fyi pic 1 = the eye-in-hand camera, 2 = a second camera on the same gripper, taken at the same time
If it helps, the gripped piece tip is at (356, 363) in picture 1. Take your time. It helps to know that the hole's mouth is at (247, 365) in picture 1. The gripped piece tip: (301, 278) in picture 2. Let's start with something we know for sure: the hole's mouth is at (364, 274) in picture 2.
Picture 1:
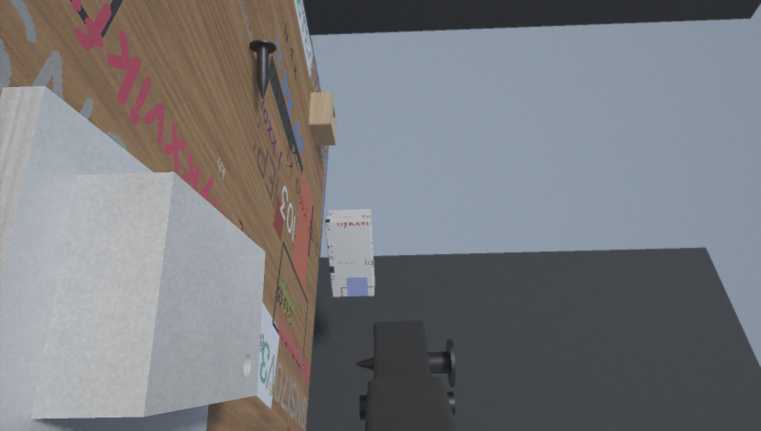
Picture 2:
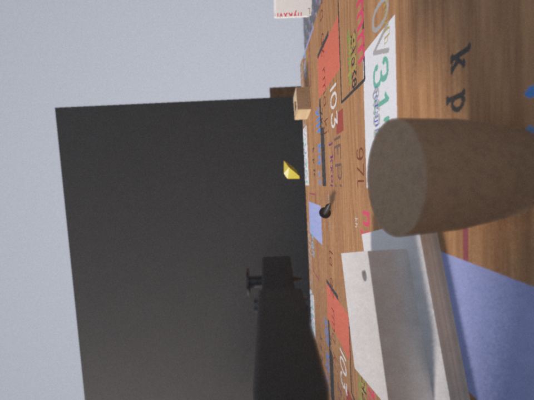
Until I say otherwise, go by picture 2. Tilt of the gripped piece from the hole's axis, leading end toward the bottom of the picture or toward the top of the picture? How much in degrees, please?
0°
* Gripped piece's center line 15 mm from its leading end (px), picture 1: (411, 362)
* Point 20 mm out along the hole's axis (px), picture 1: (319, 364)
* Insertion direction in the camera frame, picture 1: [-1.00, 0.03, 0.03]
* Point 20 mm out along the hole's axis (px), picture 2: (323, 277)
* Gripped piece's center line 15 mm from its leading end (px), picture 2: (270, 280)
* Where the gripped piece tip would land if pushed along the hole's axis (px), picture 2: (364, 275)
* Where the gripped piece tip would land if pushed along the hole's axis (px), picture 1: (247, 366)
